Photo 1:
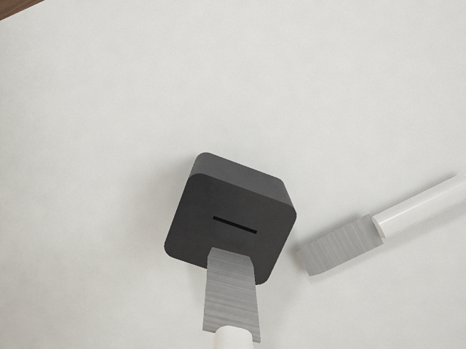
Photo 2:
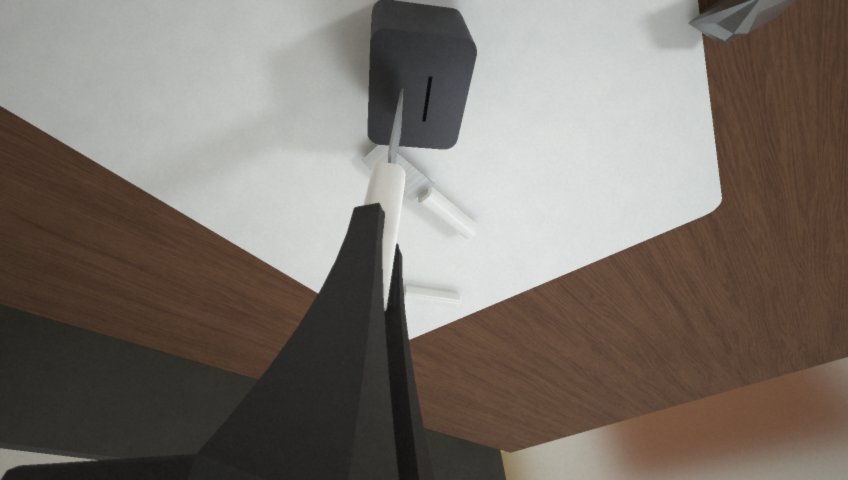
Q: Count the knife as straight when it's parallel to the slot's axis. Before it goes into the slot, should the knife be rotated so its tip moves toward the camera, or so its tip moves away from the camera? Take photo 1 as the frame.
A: It should be rotated so its tip moves away from the camera.
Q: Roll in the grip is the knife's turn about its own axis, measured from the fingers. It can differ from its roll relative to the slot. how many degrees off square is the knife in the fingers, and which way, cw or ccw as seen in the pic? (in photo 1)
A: 18° cw
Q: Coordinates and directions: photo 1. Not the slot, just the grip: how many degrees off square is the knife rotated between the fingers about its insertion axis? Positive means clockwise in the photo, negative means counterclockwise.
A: 18°
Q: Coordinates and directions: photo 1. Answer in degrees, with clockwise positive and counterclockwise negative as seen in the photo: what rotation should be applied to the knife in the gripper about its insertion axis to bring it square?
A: -18°
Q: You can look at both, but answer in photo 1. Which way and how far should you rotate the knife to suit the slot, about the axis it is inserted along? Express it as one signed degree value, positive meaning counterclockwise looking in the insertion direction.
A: -3°
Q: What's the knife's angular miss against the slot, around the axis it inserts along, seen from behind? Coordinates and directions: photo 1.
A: 3 degrees counterclockwise
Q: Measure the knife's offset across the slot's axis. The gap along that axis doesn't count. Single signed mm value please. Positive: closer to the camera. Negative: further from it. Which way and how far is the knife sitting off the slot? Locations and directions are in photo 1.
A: -14.1
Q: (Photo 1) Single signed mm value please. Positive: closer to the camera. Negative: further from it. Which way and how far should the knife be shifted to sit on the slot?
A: 14.1
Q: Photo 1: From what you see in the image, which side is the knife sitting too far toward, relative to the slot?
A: The left
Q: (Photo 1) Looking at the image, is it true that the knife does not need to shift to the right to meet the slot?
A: No
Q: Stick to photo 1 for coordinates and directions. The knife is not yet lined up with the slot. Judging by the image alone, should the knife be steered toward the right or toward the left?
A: Toward the right
